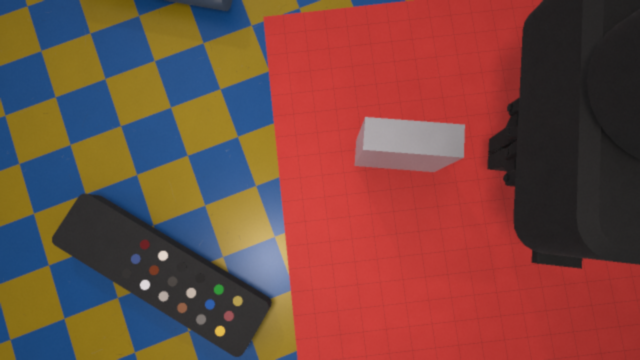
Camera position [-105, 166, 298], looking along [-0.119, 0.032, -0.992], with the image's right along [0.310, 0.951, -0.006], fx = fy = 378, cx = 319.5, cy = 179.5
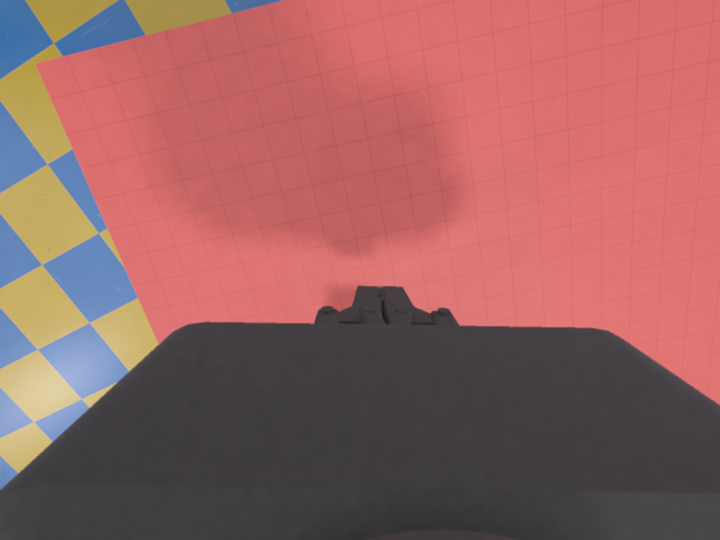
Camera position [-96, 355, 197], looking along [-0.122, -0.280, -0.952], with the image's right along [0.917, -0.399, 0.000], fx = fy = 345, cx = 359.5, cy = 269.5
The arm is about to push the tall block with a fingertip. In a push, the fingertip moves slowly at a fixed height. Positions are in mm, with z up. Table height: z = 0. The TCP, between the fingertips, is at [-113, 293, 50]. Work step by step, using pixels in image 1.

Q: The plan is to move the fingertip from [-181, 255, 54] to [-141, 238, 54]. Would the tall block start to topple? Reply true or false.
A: Center of mass: [403, 147]
Path: [413, 76] to [410, 141]
The push is 54 mm up, and the edge of the base is 11 mm past the center of mass.
Tipping takes table friction over about 0.2, and most tables have more.
Answer: true
